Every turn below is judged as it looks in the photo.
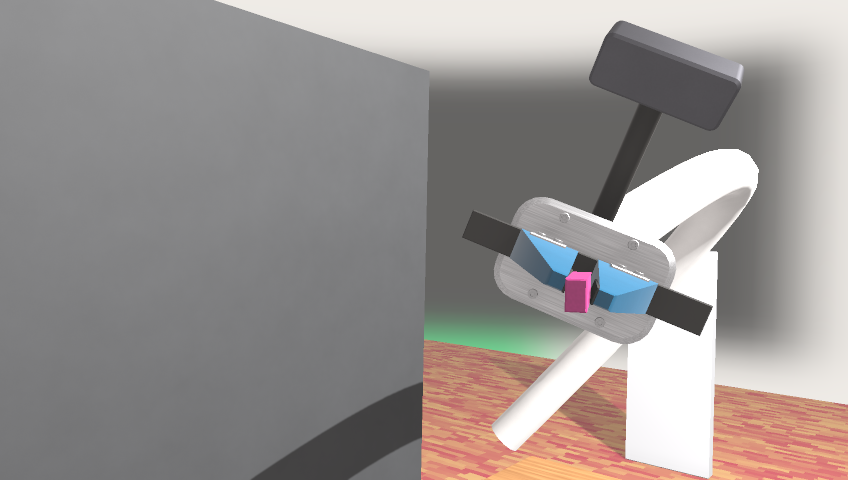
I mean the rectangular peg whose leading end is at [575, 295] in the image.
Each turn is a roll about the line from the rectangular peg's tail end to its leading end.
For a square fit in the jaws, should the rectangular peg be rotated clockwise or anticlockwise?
clockwise
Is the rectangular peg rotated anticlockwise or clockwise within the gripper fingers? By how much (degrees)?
anticlockwise, 21 degrees
